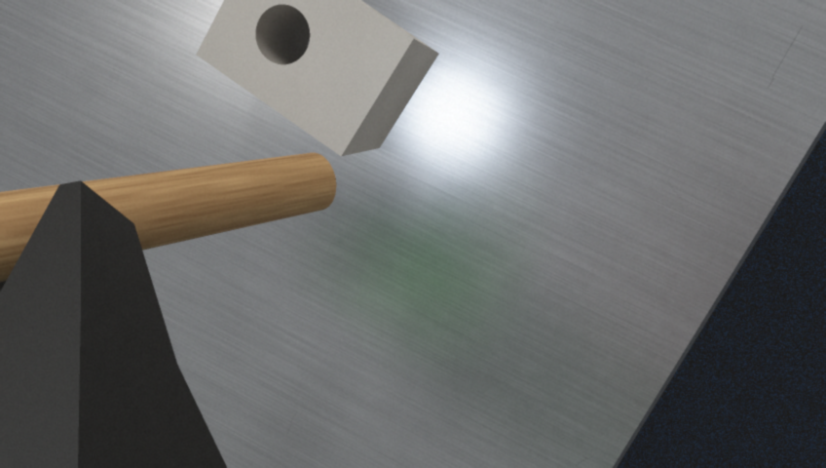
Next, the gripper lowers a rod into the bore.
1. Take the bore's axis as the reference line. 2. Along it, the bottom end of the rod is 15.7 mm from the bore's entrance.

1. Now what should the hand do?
Tilt the rod's back end 3° up in the image and 27° toward the camera, pivoting on its leading end. Shift the rod 38.7 mm up in the image and 17.0 mm away from the camera. Then guide it straight in.
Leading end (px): [320, 180]
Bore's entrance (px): [282, 34]
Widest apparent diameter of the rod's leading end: 45 px
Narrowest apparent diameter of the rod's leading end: 30 px
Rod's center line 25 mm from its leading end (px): [242, 194]
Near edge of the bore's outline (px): [310, 35]
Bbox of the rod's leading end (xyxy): [305, 158, 336, 202]
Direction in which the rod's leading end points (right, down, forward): [0.62, -0.19, 0.76]
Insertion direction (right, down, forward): [0.20, -0.18, 0.96]
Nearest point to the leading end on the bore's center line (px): [258, 27]
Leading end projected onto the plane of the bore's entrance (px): [338, 175]
